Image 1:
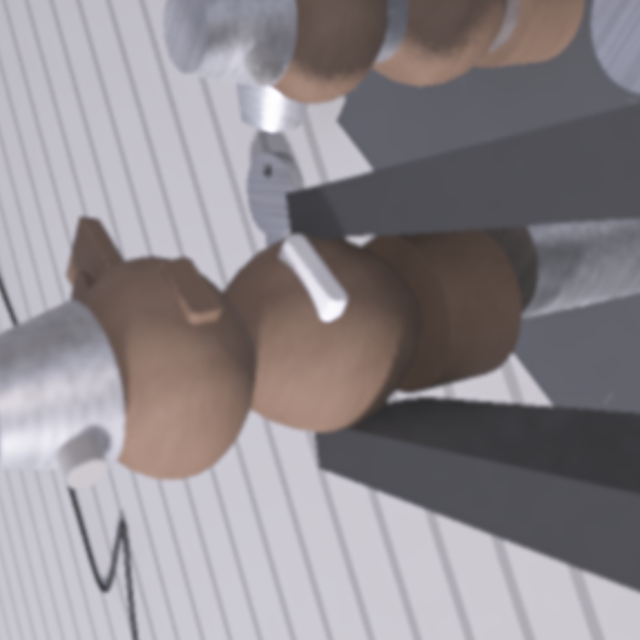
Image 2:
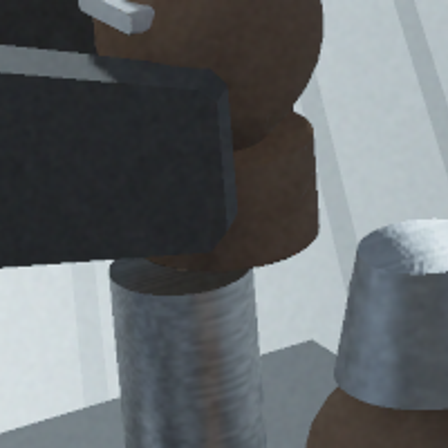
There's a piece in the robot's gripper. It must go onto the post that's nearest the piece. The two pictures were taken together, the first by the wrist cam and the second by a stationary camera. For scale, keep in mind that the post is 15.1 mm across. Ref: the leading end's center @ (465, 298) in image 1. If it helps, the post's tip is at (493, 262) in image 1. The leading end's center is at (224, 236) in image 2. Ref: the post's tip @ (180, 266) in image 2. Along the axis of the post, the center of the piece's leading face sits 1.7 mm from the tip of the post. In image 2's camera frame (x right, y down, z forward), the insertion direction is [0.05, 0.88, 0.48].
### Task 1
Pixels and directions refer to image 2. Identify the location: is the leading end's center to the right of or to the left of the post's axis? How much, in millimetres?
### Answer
4.9 mm right
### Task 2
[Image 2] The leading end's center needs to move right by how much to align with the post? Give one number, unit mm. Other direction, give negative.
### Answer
-4.9
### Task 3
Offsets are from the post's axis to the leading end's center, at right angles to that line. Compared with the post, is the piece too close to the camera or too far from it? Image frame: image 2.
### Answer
Too far
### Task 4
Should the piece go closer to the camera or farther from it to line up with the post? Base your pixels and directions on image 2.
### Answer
Closer
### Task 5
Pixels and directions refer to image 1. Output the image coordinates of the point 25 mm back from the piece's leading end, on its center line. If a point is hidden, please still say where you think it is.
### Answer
(301, 335)
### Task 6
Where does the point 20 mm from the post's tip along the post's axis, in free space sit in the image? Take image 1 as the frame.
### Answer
(362, 287)
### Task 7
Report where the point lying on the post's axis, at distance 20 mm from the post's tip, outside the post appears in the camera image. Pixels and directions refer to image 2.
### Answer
(165, 86)
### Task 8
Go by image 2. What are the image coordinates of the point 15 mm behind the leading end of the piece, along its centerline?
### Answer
(214, 101)
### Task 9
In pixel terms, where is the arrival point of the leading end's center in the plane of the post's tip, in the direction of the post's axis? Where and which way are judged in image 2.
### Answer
(226, 251)
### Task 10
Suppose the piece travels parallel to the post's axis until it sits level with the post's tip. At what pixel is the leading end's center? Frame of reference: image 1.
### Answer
(475, 296)
